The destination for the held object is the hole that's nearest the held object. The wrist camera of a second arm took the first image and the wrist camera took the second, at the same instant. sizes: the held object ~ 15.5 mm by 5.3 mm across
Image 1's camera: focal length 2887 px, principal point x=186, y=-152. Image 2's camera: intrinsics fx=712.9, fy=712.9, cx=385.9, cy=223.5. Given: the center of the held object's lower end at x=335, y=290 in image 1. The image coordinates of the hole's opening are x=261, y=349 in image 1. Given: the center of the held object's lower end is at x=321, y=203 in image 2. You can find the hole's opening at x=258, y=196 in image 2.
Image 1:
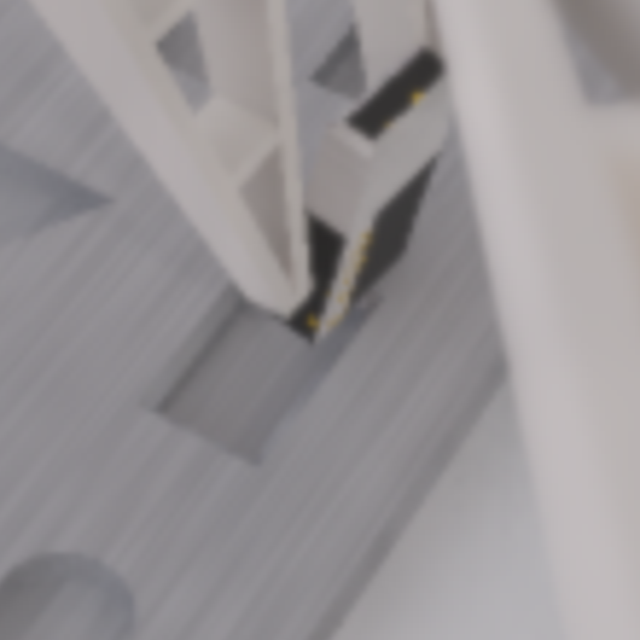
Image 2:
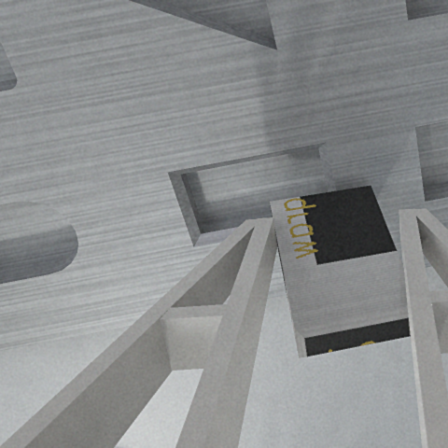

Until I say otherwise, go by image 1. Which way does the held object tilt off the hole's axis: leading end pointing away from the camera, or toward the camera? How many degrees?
1° toward
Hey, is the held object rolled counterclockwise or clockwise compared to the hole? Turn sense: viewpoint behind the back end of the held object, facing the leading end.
Clockwise
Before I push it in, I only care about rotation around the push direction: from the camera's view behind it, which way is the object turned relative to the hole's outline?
Clockwise
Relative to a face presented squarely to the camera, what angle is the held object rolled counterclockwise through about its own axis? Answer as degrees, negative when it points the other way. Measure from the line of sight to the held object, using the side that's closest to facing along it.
-21
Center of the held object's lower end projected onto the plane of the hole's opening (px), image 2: x=320, y=200
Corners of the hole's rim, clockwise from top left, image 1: x=269, y=252, x=365, y=300, x=254, y=452, x=155, y=400
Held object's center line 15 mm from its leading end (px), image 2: x=339, y=266
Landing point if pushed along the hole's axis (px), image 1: x=334, y=297
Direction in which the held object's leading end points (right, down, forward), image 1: [-0.17, 0.73, 0.66]
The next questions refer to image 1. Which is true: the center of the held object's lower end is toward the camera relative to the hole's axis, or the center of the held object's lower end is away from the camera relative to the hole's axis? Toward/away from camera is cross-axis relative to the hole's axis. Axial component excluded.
Away
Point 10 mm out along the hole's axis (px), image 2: x=256, y=230
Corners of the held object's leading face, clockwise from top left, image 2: x=276, y=201, x=363, y=187, x=364, y=205, x=278, y=219
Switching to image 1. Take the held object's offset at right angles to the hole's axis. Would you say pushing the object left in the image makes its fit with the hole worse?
No
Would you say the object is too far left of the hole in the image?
No
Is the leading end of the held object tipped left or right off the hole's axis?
Left
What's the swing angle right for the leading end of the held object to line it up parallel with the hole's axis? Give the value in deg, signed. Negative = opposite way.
9
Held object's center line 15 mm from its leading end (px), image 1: x=368, y=190
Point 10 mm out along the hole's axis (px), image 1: x=265, y=283
